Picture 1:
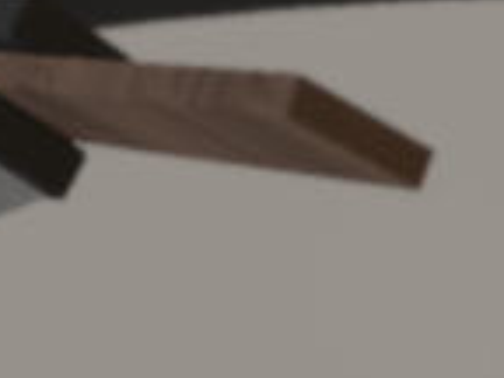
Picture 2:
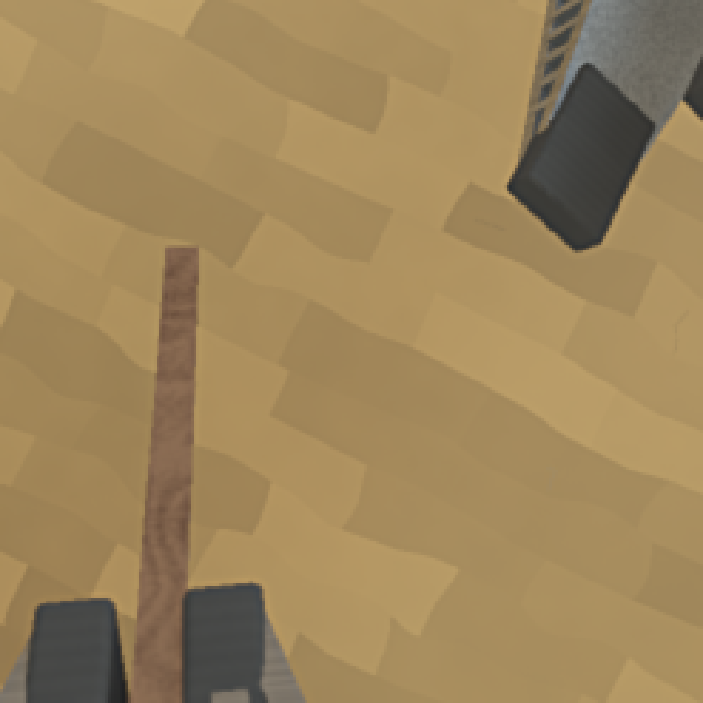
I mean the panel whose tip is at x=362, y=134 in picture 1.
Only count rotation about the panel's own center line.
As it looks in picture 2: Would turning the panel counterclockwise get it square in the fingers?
yes

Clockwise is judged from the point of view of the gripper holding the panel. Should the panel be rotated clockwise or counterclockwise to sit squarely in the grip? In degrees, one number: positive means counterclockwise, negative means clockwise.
7

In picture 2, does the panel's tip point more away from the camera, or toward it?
away

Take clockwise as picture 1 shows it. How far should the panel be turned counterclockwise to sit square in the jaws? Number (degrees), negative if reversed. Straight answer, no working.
-7
